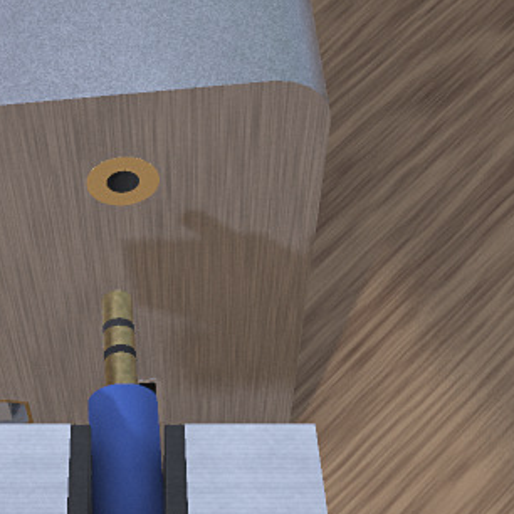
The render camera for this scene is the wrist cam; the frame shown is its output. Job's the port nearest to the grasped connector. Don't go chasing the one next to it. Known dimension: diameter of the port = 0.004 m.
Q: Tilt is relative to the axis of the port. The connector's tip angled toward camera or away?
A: away
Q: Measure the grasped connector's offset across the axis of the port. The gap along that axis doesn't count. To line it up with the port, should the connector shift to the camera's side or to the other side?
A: the other side
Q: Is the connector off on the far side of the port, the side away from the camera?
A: No
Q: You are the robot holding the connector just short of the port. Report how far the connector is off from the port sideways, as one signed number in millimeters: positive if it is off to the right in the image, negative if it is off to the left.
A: -2 mm
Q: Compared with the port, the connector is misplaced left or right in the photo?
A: Left
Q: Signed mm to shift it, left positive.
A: -2 mm
